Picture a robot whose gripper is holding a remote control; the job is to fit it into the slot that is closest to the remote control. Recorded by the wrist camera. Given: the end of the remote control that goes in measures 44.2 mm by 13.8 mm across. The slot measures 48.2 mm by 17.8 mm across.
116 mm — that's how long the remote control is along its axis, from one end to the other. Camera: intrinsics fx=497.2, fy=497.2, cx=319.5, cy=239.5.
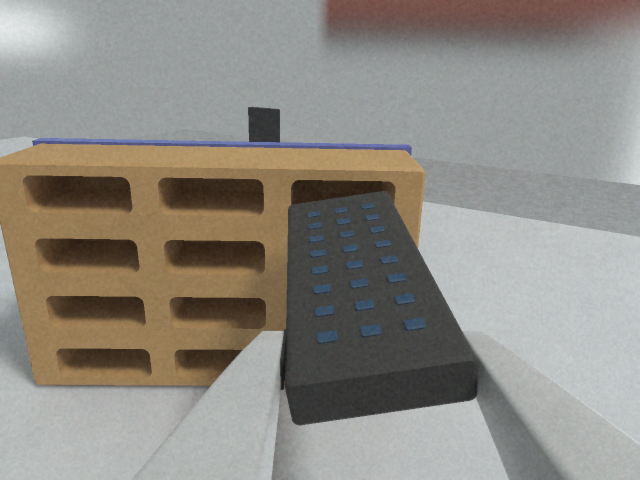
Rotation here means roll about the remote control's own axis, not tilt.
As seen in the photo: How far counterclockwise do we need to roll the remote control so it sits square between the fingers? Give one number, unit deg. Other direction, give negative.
-8
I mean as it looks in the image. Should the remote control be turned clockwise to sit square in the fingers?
Yes
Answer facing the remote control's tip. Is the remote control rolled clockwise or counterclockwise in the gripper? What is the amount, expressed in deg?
Clockwise, 8°
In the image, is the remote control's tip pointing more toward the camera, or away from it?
Away
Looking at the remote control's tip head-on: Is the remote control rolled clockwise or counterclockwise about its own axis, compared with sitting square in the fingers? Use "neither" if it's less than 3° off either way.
Clockwise
